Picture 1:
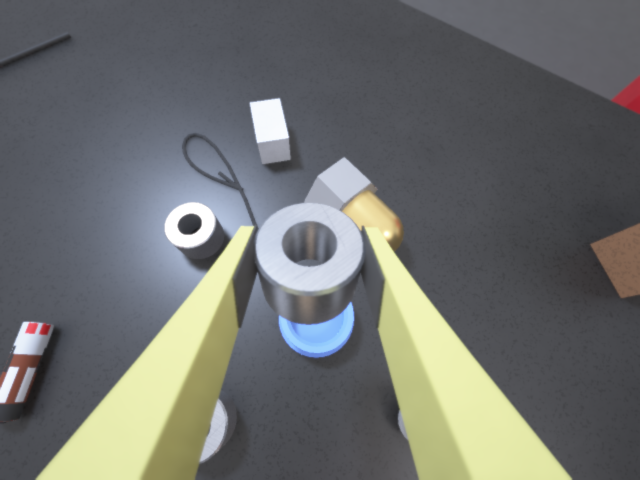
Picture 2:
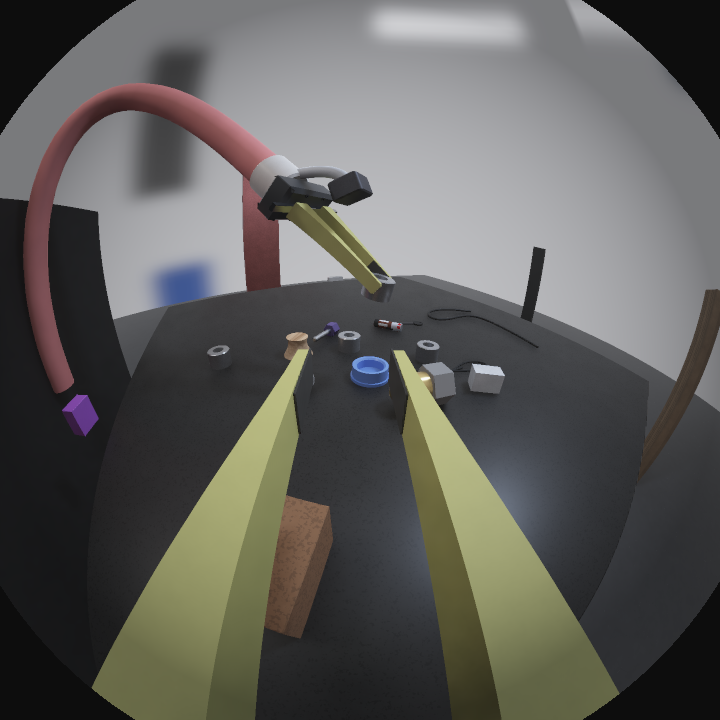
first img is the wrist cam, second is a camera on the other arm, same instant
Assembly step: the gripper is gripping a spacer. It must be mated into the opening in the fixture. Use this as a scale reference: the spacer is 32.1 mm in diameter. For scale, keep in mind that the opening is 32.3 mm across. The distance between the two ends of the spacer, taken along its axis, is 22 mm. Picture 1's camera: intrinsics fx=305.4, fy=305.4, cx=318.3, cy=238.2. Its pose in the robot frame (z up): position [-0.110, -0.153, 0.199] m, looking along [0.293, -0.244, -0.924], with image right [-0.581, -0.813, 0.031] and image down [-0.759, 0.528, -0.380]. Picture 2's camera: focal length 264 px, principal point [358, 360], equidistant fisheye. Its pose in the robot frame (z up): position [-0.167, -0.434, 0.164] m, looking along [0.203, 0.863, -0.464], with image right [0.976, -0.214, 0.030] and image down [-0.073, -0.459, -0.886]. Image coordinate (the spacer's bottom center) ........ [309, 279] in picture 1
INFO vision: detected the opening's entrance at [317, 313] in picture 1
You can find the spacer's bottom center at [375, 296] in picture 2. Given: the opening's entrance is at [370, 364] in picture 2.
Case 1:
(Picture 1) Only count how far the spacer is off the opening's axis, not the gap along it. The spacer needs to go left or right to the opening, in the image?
Right
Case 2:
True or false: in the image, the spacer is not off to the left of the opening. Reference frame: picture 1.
False
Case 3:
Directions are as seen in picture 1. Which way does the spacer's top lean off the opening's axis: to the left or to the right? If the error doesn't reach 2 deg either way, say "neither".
neither
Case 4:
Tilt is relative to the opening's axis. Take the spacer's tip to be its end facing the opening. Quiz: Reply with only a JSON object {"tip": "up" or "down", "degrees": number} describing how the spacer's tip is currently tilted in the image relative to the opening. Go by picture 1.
{"tip": "down", "degrees": 13}
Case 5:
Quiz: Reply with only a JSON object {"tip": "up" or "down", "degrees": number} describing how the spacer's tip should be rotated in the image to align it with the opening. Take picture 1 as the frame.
{"tip": "up", "degrees": 13}
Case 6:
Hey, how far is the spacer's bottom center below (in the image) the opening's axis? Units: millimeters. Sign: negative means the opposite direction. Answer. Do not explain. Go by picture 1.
0.4
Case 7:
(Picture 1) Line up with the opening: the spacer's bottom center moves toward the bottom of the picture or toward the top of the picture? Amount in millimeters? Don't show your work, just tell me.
0.4 mm up
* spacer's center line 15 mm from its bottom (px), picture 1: [309, 255]
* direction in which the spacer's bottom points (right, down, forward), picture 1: [-0.03, 0.58, 0.81]
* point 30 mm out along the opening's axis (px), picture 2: [371, 341]
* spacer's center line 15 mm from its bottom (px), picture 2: [379, 283]
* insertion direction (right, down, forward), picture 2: [-0.03, 0.89, 0.46]
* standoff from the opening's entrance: 80.5 mm
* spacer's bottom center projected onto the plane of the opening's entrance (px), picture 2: [371, 362]
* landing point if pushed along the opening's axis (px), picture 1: [308, 314]
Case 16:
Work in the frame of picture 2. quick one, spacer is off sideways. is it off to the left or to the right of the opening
to the right
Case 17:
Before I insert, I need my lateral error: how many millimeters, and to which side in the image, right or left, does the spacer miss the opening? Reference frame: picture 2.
1.2 mm, right
